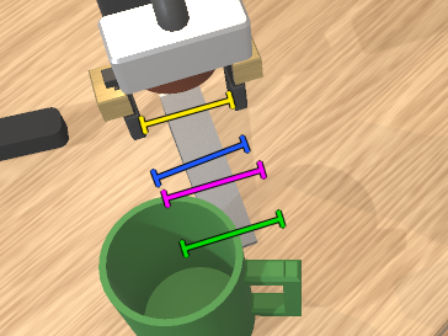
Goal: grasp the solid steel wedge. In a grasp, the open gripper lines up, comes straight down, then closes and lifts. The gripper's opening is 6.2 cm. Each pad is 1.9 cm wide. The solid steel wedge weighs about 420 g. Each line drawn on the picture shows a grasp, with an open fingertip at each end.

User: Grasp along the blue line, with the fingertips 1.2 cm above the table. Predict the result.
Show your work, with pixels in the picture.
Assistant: Open fingertips: (155, 178) and (244, 144)
Way in: clear.
The fingers overlap it by 1.5 cm from their tips.
Width at the pads: 2.6 cm
Once gripped, the pads press on it head-on.
Weight: about 420 g
Center of mass: (202, 155), 0.3 cm horizontally from the middle of where it's gripped
The pads can hold that.
Answer: It's held firmly, and lifts cleanly.
